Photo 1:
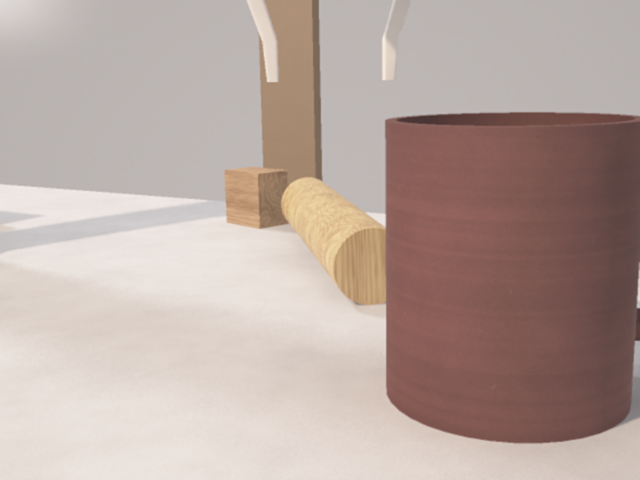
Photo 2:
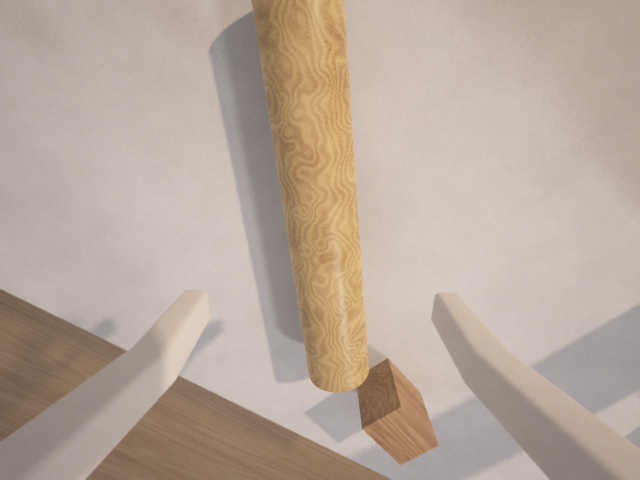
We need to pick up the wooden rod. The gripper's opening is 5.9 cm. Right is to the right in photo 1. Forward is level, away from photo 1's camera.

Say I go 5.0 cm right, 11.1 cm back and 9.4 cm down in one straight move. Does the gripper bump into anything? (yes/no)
yes
